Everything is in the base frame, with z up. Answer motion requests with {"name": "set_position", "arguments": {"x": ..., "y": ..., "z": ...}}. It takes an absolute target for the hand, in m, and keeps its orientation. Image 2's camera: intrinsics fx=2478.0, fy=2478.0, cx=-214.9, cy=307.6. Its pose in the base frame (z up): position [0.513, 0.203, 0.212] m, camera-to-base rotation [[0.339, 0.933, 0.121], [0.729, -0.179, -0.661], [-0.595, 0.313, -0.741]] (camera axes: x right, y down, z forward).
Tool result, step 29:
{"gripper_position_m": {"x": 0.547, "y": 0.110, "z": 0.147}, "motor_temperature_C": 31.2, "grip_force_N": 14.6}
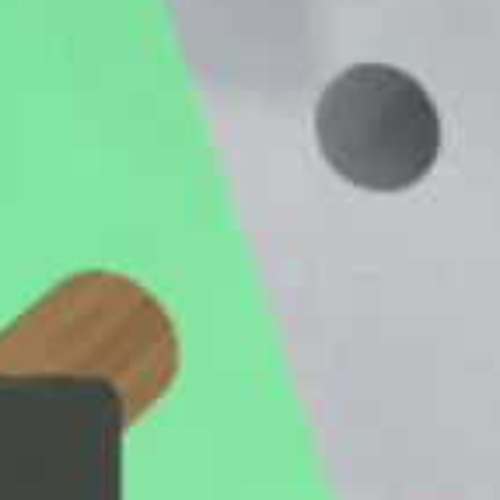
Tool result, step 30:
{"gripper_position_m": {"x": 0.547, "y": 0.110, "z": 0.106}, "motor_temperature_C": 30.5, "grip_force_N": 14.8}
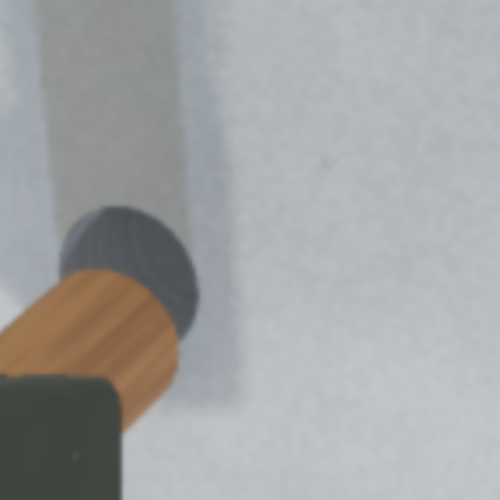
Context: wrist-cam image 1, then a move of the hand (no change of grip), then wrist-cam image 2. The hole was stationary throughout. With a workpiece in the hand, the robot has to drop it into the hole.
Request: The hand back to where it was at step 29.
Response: {"name": "set_position", "arguments": {"x": 0.547, "y": 0.110, "z": 0.147}}

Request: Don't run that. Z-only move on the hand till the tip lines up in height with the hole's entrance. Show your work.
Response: Now at {"x": 0.547, "y": 0.110, "z": 0.106}
Move by {"x": 0.000, "y": 0.000, "z": -0.002}
x: 0.547 + 0.000 = 0.547
y: 0.110 + 0.000 = 0.110
z: 0.106 - 0.002 = 0.104
So: {"name": "set_position", "arguments": {"x": 0.547, "y": 0.110, "z": 0.104}}
